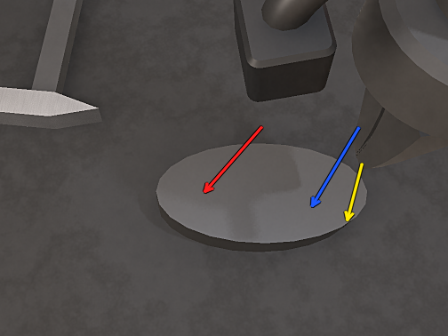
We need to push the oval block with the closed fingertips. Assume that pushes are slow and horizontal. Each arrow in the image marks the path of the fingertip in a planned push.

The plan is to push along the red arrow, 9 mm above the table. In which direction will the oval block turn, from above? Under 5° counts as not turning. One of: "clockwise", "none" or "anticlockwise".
anticlockwise
